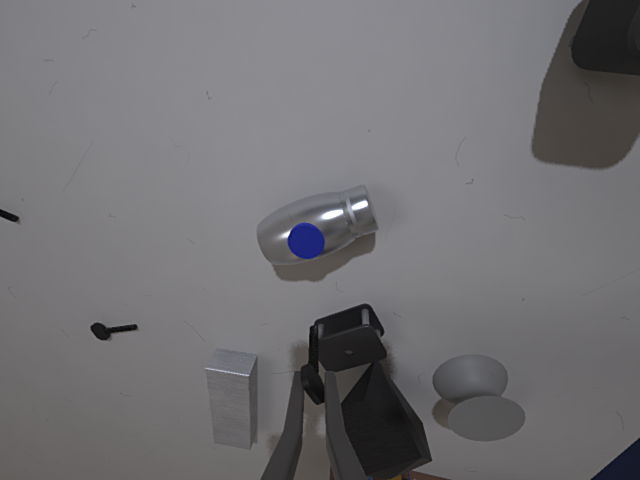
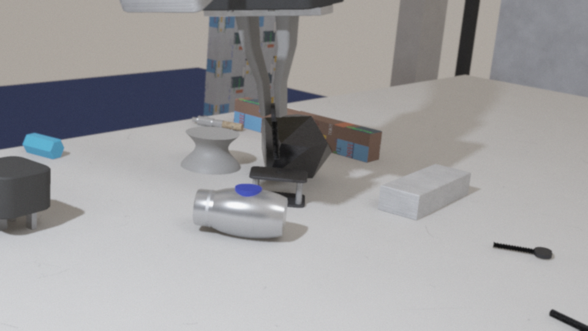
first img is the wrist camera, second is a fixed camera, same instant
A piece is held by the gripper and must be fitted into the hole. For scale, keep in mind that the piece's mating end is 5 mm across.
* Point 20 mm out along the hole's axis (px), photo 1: (348, 379)
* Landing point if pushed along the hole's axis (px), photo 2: (274, 189)
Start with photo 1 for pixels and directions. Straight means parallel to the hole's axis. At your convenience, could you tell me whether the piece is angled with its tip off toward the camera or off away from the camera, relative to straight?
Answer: Away
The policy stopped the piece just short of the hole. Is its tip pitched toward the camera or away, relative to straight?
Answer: Its tip is pitched away from the camera.
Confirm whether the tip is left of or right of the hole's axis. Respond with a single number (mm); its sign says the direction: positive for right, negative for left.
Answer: -23
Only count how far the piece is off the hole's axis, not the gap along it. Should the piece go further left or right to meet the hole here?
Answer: right
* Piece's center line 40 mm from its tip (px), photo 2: (273, 106)
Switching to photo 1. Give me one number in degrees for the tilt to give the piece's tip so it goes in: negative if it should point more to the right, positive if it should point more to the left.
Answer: -7°
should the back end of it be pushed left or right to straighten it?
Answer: left
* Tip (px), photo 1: (313, 328)
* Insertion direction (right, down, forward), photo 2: [-0.09, 0.96, 0.27]
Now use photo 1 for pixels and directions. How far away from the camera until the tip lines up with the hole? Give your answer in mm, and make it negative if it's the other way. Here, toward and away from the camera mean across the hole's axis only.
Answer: 42
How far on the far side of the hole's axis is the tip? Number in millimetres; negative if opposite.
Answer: -42
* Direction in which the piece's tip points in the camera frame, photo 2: [0.06, 0.96, 0.27]
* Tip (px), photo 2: (276, 158)
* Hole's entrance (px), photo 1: (349, 353)
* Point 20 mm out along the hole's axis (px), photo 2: (281, 148)
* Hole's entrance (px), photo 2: (279, 172)
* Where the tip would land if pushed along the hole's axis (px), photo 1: (319, 300)
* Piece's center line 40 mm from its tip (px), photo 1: (313, 392)
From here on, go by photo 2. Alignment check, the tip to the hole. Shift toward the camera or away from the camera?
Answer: Away
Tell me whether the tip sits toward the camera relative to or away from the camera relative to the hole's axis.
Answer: Toward
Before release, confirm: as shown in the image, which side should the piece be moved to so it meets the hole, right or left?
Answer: Right
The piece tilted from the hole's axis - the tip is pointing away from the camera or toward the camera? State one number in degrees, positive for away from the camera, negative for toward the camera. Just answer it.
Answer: 0
